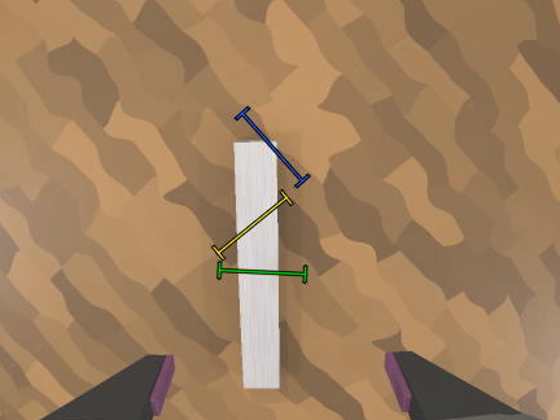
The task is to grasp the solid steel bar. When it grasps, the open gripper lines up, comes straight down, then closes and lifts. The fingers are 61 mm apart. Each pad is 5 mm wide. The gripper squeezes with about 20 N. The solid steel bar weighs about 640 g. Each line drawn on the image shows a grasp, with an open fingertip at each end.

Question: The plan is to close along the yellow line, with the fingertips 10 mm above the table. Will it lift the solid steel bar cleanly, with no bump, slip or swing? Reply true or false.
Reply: false
